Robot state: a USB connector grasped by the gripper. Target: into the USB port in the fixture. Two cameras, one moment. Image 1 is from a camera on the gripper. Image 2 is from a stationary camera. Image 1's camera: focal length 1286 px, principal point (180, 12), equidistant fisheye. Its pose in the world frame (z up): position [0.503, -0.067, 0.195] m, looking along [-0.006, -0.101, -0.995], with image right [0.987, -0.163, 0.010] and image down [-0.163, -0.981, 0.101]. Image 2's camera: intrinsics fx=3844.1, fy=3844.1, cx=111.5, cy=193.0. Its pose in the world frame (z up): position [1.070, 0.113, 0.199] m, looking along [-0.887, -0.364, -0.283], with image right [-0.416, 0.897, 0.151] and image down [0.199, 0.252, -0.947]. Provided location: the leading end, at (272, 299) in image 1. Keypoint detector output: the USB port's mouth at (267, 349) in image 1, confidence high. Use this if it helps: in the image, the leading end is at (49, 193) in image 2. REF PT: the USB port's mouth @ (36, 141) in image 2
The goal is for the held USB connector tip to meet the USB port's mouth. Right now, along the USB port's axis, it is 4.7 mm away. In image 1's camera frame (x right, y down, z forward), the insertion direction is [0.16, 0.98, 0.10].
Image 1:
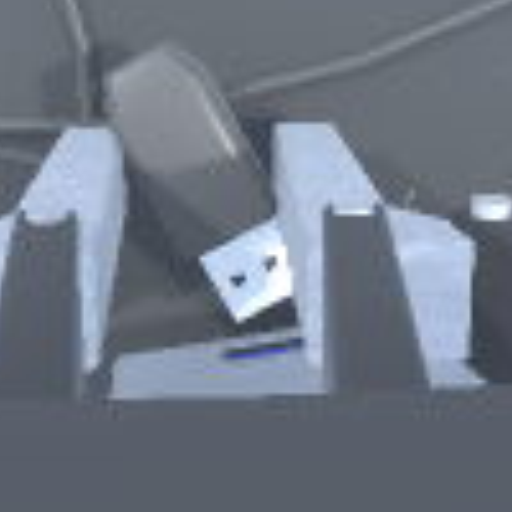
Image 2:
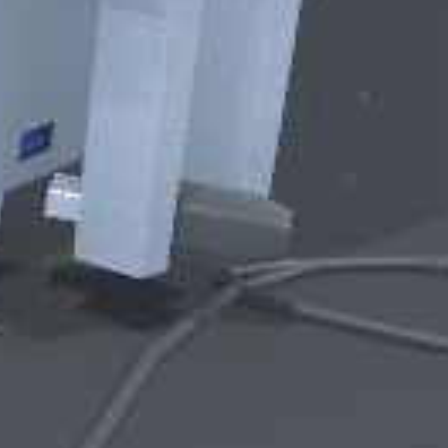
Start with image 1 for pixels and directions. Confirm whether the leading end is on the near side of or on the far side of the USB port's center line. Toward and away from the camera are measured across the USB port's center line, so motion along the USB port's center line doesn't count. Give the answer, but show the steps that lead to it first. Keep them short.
Image 1: leading end at (272, 299), USB port at (267, 349)
Image 2: leading end at (49, 193), USB port at (36, 141)
Let g be the gap along the axis, d the offset away from image 1's camera, and s the offset to the right in image 1
s ≈ 1.9 mm
In image 1 it looks 7.1 mm out along the axis: 0.93 g + 0.36 d = 7.1
In image 2 it looks 7.8 mm across the axis (down is positive): 0.96 d + 0.27 s = 7.8
Solving: g = 4.7 mm, d = 7.6 mm
Final answer: far side
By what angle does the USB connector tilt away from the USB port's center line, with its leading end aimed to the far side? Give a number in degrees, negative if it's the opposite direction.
0
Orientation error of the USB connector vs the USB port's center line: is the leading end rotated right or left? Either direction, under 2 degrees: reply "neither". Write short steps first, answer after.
Leading end at (272, 299)
30 mm back along its center line: (172, 123)
If it were straight, that would be at (241, 99)
The difference has a component of 72.0 px left
At about 7.09 px/mm, that's 72.0 / 7.09 = 10.2 mm
Its tail end leans asin(10.2 / 30) = 20° that way, so its leading end points right
Final answer: right
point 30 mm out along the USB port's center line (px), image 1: (234, 145)
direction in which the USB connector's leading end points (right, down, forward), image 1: [0.49, 0.87, 0.09]
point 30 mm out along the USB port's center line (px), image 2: (199, 186)
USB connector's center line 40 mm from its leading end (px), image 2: (287, 235)
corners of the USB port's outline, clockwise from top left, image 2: (21, 134), (54, 120), (50, 148), (17, 163)
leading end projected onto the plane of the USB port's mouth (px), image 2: (24, 186)
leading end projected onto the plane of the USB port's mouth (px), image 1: (277, 328)
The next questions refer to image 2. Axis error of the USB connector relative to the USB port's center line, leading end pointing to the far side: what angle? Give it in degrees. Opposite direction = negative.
-19
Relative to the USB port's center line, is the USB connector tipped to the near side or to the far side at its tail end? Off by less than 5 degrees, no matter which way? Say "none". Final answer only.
far side
